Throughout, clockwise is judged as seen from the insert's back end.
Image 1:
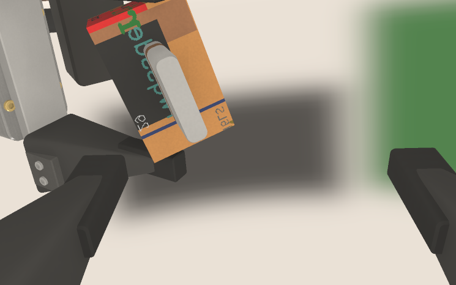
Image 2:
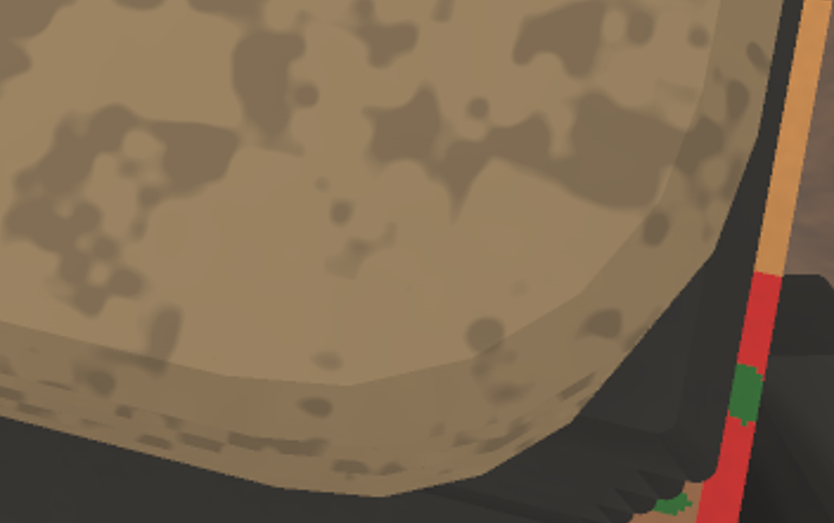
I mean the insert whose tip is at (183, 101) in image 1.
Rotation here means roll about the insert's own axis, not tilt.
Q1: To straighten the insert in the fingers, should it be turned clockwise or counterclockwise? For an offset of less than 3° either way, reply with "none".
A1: Counterclockwise

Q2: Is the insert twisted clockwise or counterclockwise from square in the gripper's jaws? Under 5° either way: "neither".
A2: Clockwise
